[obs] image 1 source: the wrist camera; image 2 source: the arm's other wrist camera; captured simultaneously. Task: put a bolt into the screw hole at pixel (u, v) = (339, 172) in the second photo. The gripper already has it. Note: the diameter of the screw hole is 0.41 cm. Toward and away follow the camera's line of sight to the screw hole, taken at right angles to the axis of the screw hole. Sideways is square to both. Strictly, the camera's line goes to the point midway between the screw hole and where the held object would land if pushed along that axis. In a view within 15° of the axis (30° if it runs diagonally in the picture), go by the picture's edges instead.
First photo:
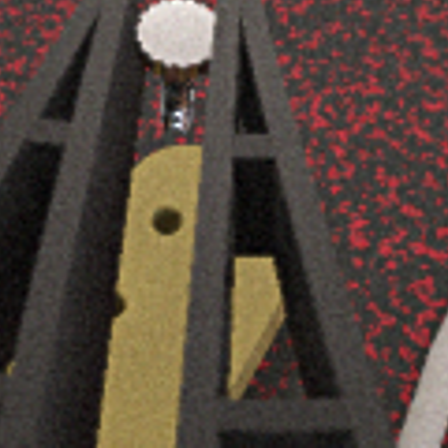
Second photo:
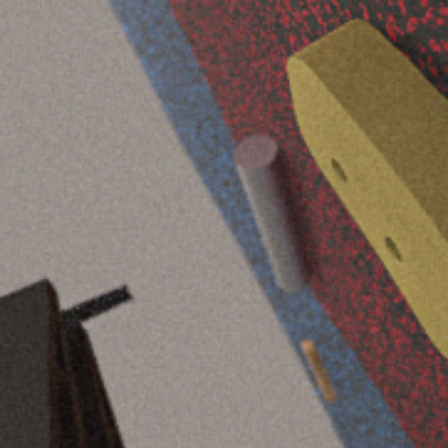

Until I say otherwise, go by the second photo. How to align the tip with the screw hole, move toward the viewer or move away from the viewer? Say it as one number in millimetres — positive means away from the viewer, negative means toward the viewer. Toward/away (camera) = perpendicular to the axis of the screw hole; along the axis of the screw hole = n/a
+7.0

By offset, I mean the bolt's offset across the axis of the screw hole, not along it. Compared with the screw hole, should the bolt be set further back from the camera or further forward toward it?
Further back

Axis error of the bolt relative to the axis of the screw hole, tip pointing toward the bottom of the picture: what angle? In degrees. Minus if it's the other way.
0

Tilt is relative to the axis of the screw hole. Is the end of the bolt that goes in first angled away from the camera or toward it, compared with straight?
away

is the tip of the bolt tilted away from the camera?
yes
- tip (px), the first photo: [176, 121]
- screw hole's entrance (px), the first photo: [165, 220]
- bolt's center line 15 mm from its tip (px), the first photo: [179, 39]
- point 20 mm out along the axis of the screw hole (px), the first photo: [153, 142]
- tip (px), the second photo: [130, 291]
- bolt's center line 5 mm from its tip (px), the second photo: [95, 306]
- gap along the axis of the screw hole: 33.4 mm
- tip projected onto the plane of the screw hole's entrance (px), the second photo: [353, 171]
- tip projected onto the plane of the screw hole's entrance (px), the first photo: [193, 260]

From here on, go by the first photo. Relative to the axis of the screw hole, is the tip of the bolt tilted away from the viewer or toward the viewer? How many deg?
away, 6°

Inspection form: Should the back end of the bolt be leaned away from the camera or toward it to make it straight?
The back end should be leaned 6° away from the camera.
